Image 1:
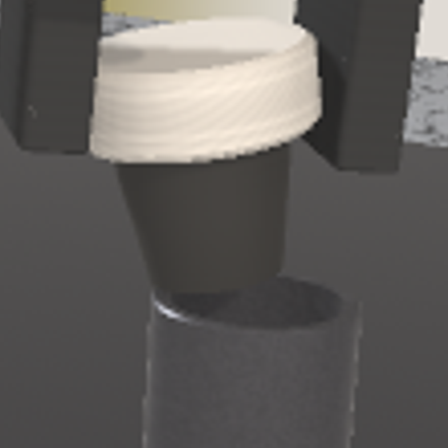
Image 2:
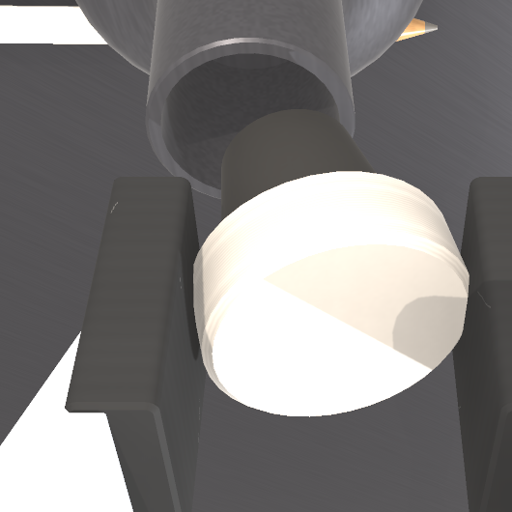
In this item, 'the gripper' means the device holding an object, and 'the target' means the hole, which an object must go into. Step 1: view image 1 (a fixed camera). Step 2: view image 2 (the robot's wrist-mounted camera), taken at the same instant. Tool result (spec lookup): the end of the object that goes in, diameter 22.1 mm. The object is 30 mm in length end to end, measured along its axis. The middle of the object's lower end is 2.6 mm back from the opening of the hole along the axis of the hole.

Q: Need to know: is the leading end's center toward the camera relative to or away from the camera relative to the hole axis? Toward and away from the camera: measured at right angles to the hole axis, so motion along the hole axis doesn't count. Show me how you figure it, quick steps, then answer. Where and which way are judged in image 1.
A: Image 1: leading end at [216, 270], hole at [256, 299]
Image 2: leading end at [288, 163], hole at [251, 128]
Let g be the gap along the axis, d the offset away from image 1's camera, and s the offset to the right in image 1
s ≈ -5.4 mm
In image 1 it looks 3.3 mm out along the axis: 0.96 g + 0.29 d = 3.3
In image 2 it looks 4.5 mm out along the axis: 0.63 g + 0.76 d - 0.16 s = 4.5
Solving: g = 2.7 mm, d = 2.6 mm
Answer: away
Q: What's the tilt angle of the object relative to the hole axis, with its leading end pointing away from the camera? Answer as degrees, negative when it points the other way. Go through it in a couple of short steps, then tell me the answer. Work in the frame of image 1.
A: If it were straight, the object would be seen about 74° from end-on
It's seen about 72° from end-on
Its tail end leans 74 - 72 = 2° toward the camera, so its leading end points away from the camera
Answer: 2
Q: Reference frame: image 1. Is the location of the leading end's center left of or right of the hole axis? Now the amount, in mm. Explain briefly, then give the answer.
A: Leading end at [216, 270], hole at [256, 299]
Gap along the axis ≈ 2.6 mm
Pushed straight in, it lands at [214, 290]
Its miss has a component of 42.3 px left
Scale that way ≈ 7.85 px/mm
Offset = 42.3 / 7.85 = 5.4 mm
Answer: left, 5.4 mm
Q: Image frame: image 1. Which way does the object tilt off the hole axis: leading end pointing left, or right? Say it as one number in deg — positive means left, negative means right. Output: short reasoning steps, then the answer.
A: Leading end at [216, 270]
20 mm back along its center line: [198, 119]
If it were straight, that would be at [225, 117]
The difference has a component of 27.1 px left
At about 8.0 px/mm, that's 27.1 / 8.0 = 3.4 mm
Its tail end leans asin(3.4 / 20) = 10° that way, so its leading end points right
Answer: -10
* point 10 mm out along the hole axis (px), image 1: [261, 223]
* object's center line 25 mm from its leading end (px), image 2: [333, 307]
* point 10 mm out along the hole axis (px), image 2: [251, 180]
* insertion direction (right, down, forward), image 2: [-0.06, -0.74, 0.67]
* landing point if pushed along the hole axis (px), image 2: [287, 150]
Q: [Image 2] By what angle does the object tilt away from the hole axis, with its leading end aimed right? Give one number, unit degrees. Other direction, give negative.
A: -10
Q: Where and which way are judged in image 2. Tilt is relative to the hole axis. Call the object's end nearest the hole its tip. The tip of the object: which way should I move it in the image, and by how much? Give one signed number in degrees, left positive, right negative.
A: -10°
